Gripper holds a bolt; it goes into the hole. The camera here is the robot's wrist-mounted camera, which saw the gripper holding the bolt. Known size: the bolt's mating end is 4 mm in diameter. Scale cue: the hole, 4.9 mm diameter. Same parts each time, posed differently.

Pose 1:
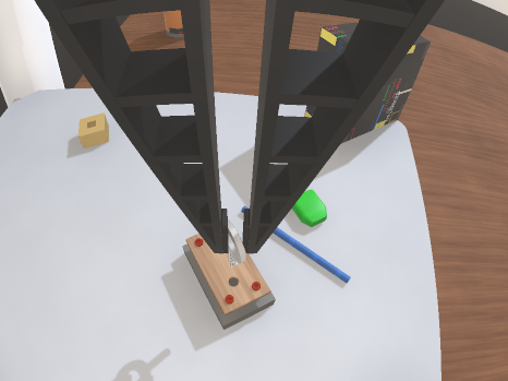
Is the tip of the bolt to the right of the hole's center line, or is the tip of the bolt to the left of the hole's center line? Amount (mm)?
0 mm
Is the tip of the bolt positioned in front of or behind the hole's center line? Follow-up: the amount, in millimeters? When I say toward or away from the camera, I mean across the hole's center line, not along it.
0 mm
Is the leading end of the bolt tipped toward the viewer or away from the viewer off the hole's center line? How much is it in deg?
0 degrees
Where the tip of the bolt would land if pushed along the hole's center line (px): [233, 281]
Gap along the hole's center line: 22 mm

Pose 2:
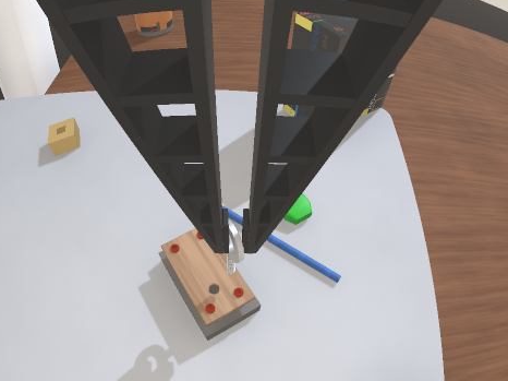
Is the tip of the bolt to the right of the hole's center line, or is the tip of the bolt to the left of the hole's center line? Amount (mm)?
Right, 8 mm
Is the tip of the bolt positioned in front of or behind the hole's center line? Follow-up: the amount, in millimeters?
Behind, 3 mm
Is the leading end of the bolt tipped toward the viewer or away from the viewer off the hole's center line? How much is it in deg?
Toward, 11 degrees
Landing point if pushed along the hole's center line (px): [231, 280]
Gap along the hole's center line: 11 mm

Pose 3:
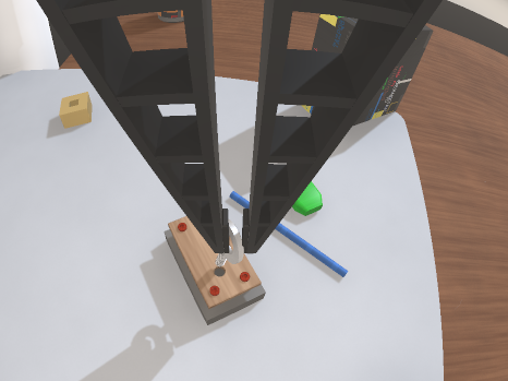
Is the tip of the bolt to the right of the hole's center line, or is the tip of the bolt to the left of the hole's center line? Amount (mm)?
0 mm
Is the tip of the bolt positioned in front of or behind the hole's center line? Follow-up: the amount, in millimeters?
Behind, 2 mm
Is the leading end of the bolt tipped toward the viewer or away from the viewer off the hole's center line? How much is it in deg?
0 degrees
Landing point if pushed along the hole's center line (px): [219, 266]
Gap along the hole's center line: 4 mm

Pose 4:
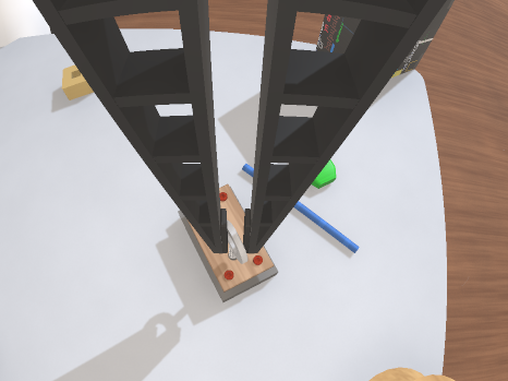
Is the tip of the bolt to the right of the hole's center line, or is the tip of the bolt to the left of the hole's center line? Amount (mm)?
0 mm
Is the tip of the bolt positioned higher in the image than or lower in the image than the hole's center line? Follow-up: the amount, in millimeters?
Lower, 1 mm
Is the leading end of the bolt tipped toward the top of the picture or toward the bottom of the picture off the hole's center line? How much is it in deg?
0 degrees
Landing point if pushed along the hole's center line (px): [233, 257]
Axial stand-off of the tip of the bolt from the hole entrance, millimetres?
Hard to tell from nearly end-on: roughly 0 to 9 mm. A look from the side would help.

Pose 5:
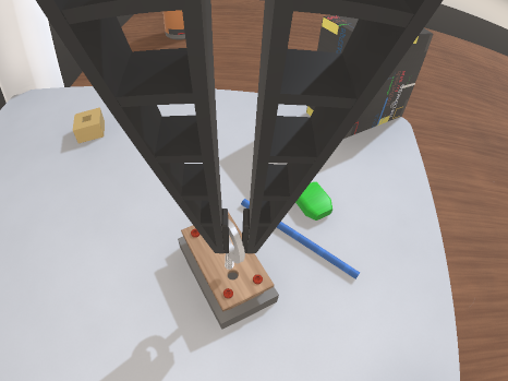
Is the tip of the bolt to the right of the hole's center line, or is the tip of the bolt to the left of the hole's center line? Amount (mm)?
Left, 1 mm
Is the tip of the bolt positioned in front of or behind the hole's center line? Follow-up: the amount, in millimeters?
Behind, 1 mm
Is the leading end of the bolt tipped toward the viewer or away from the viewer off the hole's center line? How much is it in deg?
Toward, 1 degree
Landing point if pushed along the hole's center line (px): [229, 272]
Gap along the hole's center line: 7 mm

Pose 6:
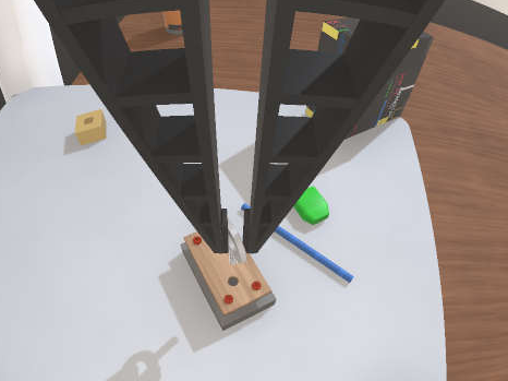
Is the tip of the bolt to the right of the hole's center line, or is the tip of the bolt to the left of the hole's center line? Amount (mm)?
0 mm
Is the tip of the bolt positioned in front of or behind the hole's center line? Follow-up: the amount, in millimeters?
Behind, 3 mm
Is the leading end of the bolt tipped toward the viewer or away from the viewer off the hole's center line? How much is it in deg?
Away, 4 degrees
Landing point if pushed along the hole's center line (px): [233, 275]
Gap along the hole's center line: 17 mm

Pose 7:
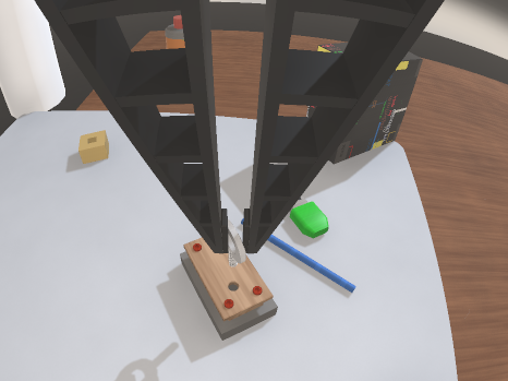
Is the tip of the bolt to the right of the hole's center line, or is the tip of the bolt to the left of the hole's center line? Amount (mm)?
0 mm
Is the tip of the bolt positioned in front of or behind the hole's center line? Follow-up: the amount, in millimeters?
Behind, 3 mm
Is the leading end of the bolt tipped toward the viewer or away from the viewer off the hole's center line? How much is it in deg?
Away, 9 degrees
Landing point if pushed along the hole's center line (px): [233, 279]
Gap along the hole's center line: 14 mm

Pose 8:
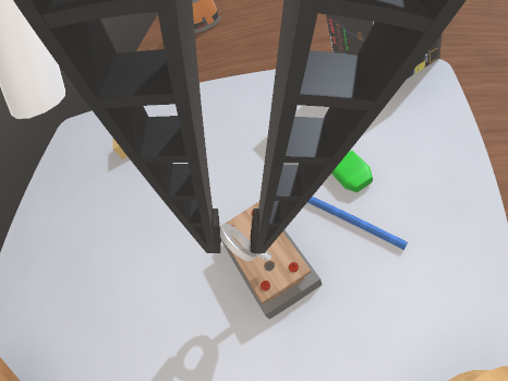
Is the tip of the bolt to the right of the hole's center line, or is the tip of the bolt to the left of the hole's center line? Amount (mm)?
Right, 2 mm
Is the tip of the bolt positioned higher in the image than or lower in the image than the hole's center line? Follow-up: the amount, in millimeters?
0 mm
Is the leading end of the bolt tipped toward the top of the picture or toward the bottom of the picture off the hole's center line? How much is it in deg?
Up, 2 degrees
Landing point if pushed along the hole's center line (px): [272, 264]
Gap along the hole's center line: 9 mm
